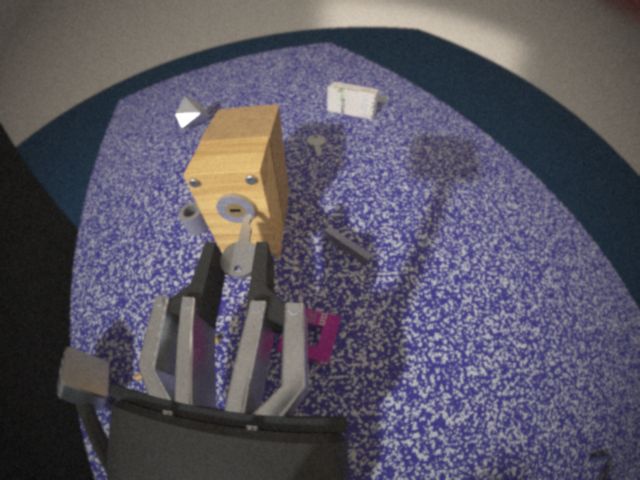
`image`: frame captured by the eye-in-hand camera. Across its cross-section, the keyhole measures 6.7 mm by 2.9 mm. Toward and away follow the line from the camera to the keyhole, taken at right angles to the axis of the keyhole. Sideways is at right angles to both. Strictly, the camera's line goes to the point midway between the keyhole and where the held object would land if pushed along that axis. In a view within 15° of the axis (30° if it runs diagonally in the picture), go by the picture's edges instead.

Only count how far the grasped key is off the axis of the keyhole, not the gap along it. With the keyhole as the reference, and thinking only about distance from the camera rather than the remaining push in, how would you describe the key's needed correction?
Further from the camera
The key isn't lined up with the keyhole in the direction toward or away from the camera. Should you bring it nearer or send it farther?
Farther
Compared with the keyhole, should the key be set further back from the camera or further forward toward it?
Further back
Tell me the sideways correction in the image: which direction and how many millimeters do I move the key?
Left, 8.8 mm
